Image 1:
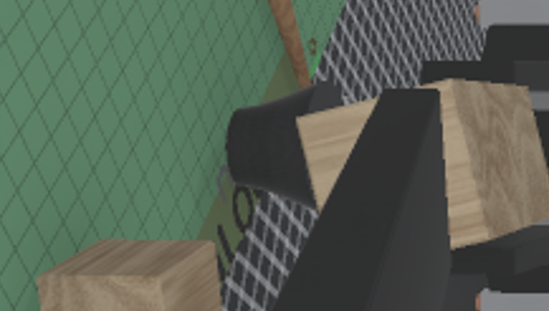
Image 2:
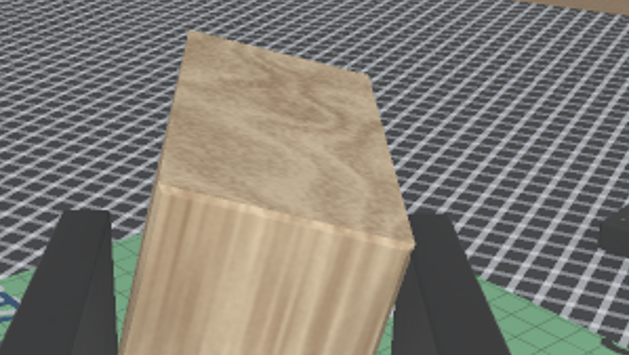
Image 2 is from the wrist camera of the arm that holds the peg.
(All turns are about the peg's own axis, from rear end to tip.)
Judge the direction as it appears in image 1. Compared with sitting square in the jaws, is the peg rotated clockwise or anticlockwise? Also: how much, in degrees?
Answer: anticlockwise, 14 deg
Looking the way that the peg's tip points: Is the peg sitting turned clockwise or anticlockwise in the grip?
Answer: clockwise
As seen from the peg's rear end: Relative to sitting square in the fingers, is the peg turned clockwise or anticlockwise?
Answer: clockwise
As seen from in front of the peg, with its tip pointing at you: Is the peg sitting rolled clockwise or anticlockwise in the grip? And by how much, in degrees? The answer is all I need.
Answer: anticlockwise, 14 deg
